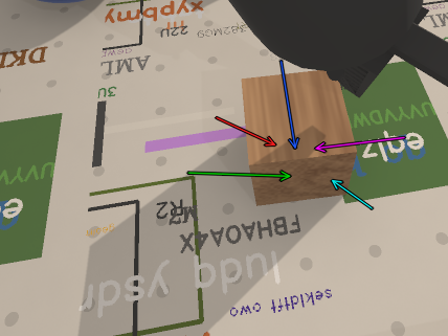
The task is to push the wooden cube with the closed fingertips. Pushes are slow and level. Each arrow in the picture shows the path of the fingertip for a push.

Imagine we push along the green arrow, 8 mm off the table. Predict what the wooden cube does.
It slides, and turns counterclockwise by about 30° (seen from above).
